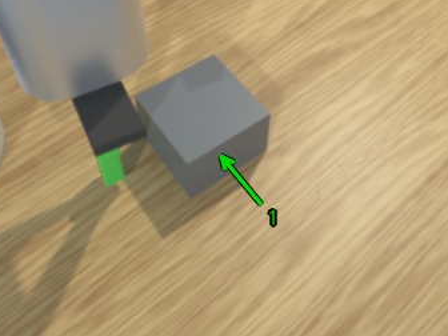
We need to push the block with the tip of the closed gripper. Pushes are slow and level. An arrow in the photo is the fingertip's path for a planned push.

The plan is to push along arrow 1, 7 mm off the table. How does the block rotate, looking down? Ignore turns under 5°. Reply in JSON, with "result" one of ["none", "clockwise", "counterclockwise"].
{"result": "none"}

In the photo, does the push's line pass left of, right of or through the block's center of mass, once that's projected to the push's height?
Through it

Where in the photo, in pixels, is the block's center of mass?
(202, 123)

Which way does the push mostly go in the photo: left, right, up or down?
up
